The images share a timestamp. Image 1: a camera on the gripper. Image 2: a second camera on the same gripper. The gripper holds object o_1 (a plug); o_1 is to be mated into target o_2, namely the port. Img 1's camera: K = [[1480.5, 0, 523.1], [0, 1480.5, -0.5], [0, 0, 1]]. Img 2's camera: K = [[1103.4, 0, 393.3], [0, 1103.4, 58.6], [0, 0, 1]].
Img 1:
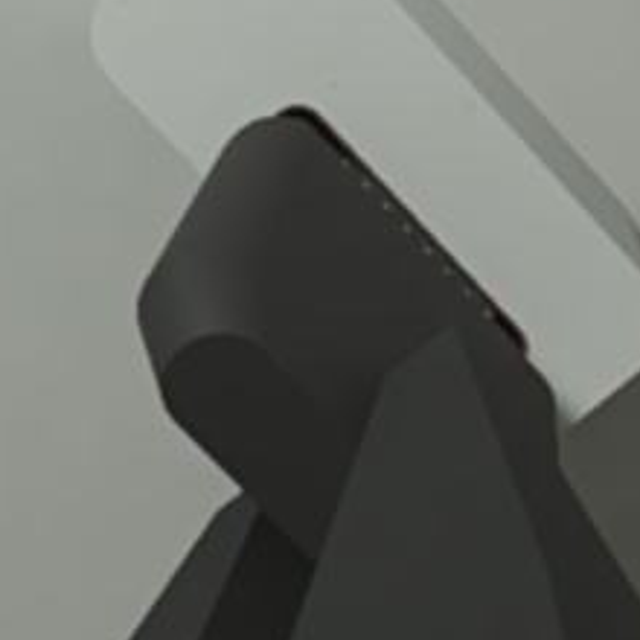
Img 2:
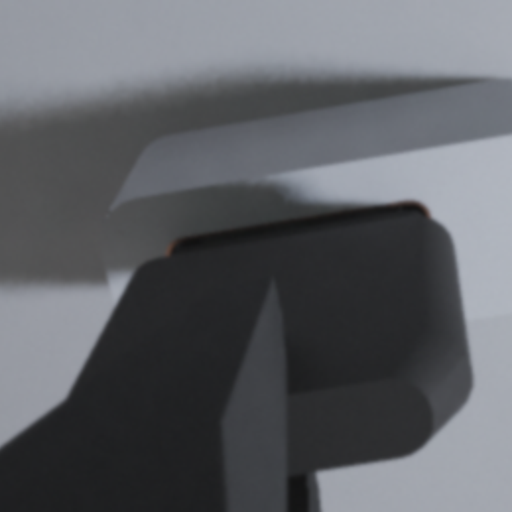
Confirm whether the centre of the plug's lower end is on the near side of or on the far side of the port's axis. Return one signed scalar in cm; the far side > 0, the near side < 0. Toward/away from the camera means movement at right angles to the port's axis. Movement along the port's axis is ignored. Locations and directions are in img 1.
0.00
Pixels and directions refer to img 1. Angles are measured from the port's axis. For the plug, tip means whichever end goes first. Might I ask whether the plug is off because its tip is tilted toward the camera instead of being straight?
Yes
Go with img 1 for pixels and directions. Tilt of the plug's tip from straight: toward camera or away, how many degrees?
Toward, 2°
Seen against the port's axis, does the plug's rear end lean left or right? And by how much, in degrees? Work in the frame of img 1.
Left, 2 deg
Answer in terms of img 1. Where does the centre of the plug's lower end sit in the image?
[398, 250]
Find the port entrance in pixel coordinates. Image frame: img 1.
[399, 243]
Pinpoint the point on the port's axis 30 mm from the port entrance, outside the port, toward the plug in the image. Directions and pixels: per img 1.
[385, 394]
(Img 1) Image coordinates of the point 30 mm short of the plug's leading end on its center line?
[365, 420]
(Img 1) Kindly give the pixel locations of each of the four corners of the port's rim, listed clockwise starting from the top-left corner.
[262, 135], [301, 101], [532, 348], [493, 379]
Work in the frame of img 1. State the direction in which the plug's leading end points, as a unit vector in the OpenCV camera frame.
[0.00, -0.23, 0.97]
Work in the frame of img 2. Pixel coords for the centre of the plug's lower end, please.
[297, 245]
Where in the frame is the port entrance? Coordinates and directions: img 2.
[298, 239]
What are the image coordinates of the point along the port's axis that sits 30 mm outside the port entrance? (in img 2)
[276, 377]
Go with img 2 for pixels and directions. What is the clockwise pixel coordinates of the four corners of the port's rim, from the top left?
[168, 242], [422, 200], [429, 235], [177, 277]
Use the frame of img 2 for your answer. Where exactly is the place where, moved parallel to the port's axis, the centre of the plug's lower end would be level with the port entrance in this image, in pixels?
[298, 238]
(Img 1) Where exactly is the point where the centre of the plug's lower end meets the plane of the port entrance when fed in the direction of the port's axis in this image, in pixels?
[399, 244]
